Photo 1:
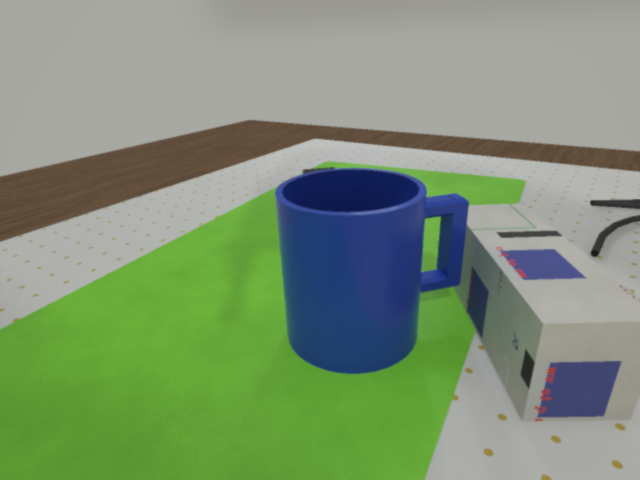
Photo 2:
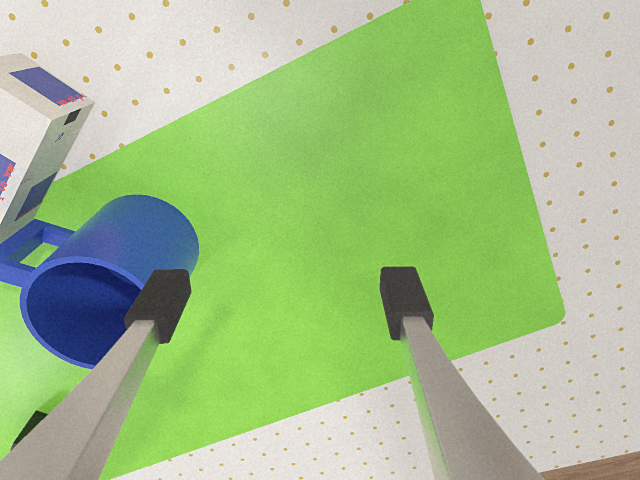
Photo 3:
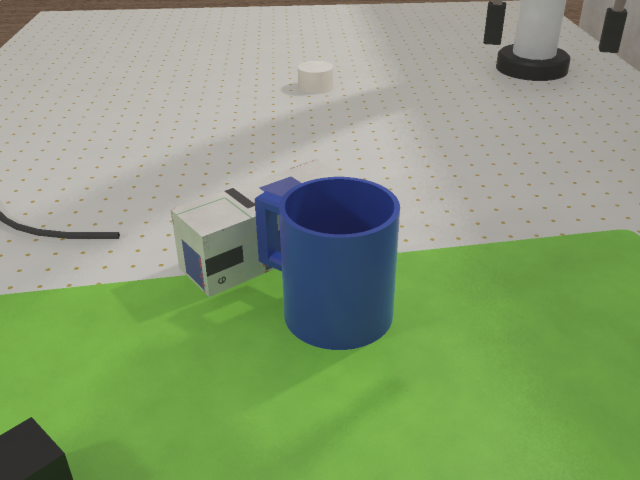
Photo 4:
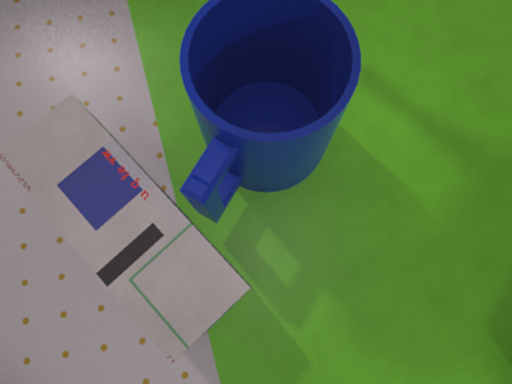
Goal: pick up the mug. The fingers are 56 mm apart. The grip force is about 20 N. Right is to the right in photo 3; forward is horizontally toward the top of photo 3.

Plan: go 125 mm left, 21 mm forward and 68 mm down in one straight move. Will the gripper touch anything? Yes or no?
No
